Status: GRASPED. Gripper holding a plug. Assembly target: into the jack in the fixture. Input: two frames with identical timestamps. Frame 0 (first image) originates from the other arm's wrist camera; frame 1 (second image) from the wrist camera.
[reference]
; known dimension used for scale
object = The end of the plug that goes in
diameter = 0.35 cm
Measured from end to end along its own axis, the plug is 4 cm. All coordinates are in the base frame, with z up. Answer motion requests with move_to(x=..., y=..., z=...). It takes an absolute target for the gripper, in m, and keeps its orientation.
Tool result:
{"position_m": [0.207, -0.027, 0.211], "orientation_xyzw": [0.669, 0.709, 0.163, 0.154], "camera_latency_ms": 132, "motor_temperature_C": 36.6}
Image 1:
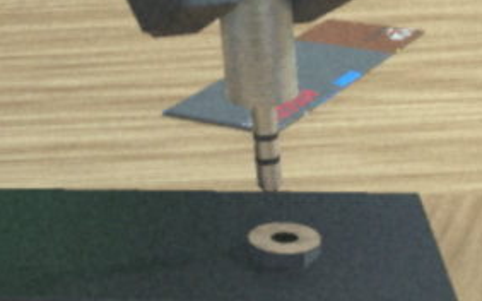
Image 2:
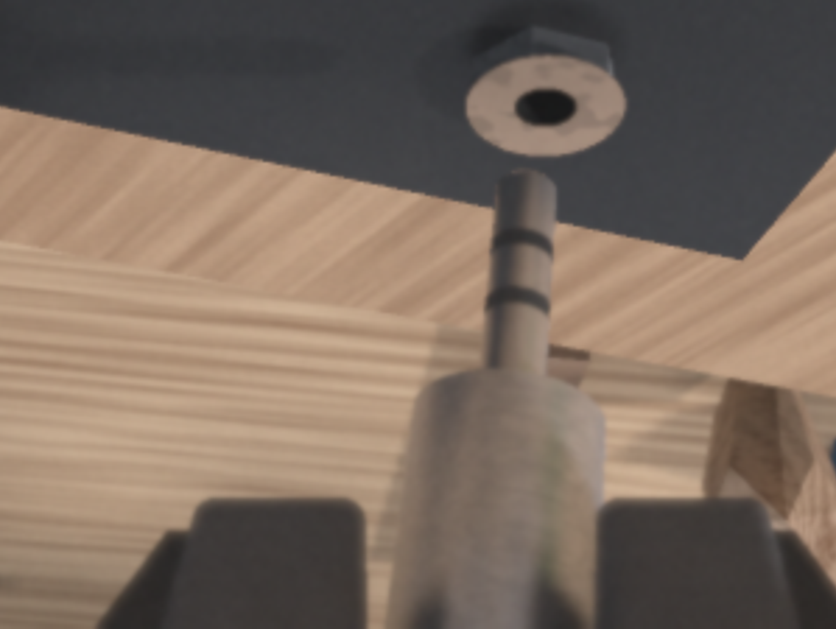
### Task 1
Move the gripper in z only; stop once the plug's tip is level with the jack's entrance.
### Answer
move_to(x=0.207, y=-0.027, z=0.204)
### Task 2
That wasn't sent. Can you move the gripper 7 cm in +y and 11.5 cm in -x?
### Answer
move_to(x=0.092, y=0.043, z=0.211)
